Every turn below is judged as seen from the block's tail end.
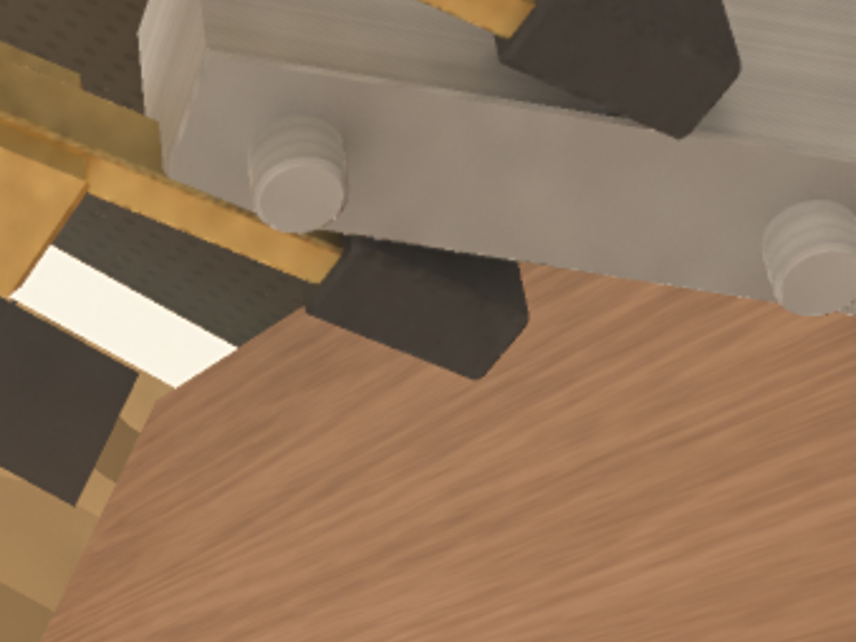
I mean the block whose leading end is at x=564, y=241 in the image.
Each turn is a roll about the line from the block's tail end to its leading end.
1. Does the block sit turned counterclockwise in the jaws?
No
